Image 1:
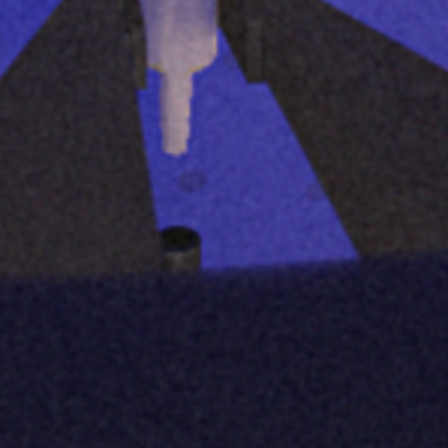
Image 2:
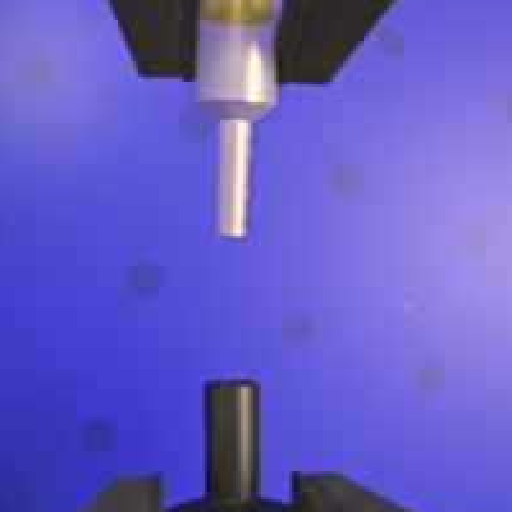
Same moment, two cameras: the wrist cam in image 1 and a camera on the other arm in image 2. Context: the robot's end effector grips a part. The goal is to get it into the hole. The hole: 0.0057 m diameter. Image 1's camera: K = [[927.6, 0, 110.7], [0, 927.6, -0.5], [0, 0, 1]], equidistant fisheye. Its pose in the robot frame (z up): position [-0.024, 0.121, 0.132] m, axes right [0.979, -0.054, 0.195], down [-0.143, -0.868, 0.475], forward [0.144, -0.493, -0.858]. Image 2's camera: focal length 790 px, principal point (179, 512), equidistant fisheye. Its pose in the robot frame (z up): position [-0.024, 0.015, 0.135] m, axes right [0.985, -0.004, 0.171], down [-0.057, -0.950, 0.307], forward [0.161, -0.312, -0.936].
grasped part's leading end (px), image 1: (174, 146)
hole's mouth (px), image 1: (177, 239)
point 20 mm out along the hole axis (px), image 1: (173, 154)
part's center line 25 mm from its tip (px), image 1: (176, 30)
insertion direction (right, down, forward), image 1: [0.07, 0.90, 0.42]
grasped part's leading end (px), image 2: (230, 234)
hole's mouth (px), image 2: (231, 381)
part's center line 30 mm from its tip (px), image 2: (236, 52)
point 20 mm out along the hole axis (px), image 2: (230, 263)
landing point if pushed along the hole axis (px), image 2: (232, 383)
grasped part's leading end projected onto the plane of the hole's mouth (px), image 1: (178, 252)
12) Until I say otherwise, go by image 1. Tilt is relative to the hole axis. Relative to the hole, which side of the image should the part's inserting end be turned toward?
Right
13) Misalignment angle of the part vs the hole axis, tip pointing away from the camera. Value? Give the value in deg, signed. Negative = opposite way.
10
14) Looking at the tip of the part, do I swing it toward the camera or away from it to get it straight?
Toward
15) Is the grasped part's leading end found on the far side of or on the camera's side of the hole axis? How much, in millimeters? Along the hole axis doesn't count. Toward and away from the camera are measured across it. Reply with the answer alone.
camera's side, 3.9 mm
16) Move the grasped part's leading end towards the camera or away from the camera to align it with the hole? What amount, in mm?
away, 3.9 mm
